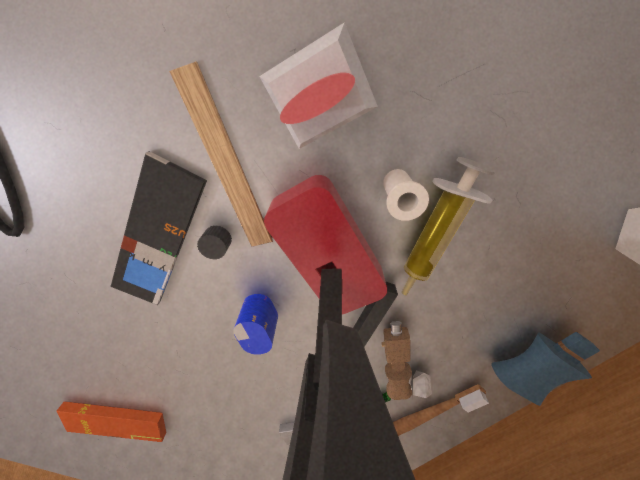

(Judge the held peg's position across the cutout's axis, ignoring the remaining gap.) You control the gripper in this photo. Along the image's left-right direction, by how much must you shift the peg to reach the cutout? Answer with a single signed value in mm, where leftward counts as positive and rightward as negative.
+2 mm
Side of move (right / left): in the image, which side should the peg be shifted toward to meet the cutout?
Left
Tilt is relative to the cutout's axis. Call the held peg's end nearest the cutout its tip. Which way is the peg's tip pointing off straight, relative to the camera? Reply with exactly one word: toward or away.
toward
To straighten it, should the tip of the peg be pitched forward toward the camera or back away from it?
The tip should be pitched back away from the camera.
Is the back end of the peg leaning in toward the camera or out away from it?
away
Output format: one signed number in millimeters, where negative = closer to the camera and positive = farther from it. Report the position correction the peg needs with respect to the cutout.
9
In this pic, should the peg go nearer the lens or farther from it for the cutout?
Farther
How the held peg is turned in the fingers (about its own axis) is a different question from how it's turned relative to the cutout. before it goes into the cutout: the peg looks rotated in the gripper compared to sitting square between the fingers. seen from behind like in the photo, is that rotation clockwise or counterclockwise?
counterclockwise
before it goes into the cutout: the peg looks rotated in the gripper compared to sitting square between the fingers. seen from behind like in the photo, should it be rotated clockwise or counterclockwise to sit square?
clockwise
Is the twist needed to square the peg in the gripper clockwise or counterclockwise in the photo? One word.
clockwise
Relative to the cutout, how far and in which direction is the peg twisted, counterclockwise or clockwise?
It's twisted 26° clockwise.
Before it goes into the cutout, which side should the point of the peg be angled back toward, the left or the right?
It should be angled back toward the left.
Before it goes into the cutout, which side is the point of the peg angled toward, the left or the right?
It's angled toward the right.
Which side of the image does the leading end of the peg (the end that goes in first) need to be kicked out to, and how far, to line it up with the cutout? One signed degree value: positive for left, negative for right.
2°
